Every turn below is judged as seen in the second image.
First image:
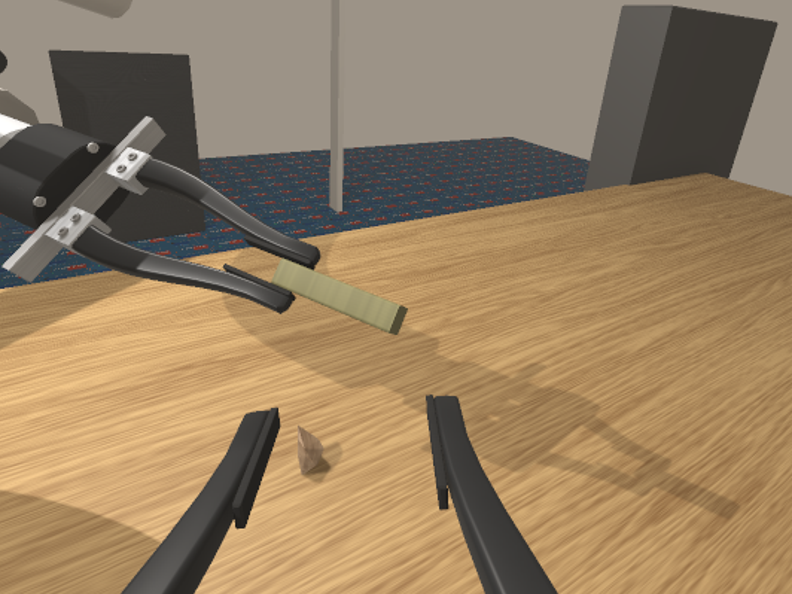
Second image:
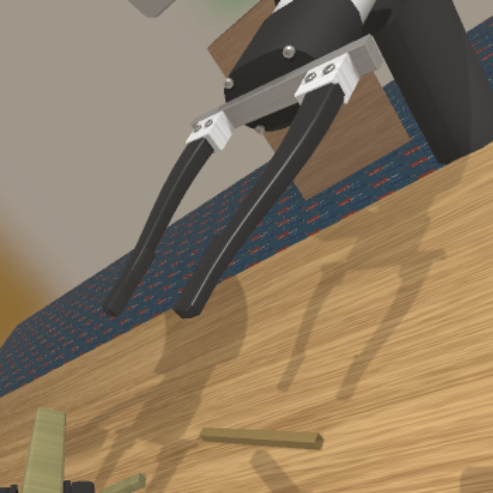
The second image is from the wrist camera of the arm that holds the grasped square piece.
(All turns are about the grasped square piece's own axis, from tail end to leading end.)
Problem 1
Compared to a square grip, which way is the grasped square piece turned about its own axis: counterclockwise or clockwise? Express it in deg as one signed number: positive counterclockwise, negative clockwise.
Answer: -18

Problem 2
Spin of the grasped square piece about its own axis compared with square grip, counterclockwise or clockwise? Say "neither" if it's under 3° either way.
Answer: Clockwise
